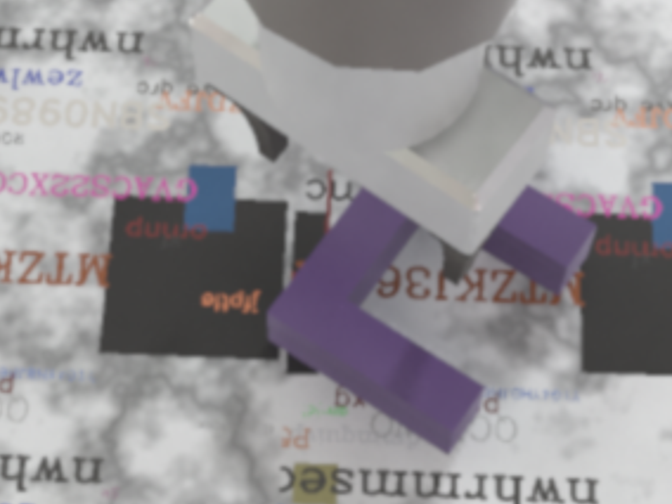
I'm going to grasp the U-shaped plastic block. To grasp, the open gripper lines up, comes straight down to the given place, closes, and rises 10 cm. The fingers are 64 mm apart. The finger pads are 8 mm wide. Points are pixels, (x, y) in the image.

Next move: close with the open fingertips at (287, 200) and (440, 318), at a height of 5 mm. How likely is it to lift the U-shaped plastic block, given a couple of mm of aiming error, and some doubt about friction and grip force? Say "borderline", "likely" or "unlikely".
likely
